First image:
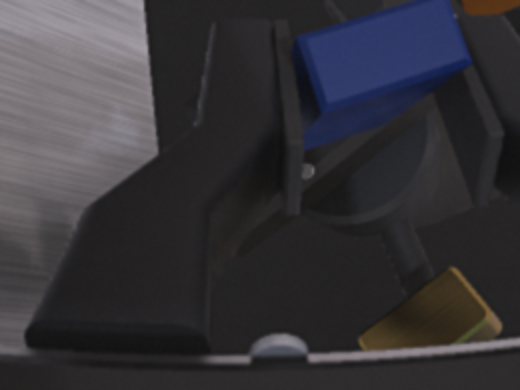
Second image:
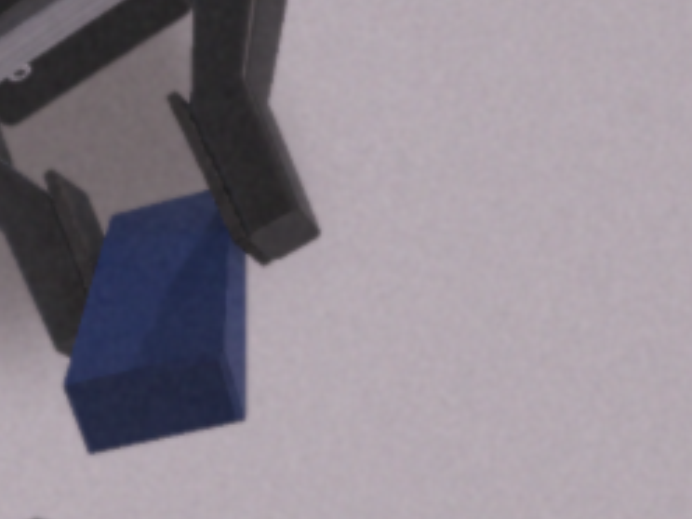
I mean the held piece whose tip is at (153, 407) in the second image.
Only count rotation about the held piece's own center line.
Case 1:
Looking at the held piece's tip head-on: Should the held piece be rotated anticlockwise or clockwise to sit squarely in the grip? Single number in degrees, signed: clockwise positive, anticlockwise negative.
-16
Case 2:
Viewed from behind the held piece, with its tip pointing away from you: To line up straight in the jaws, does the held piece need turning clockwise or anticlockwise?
Clockwise
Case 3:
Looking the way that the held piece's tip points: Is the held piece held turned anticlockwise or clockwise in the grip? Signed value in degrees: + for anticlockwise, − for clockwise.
16
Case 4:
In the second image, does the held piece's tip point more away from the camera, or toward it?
Toward
